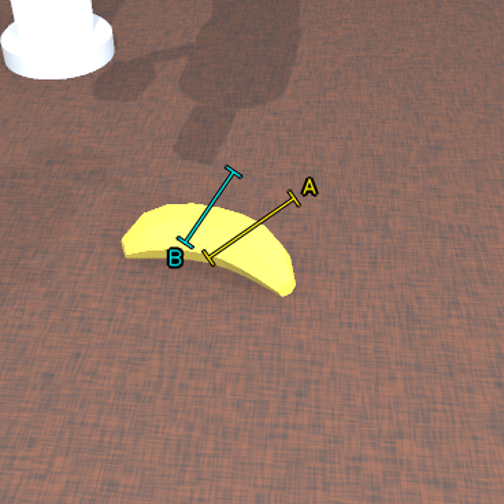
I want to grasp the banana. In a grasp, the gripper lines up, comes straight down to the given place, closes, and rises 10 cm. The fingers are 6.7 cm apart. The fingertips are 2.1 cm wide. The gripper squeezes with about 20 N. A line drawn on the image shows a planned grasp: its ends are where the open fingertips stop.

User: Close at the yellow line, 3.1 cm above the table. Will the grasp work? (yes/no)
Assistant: no
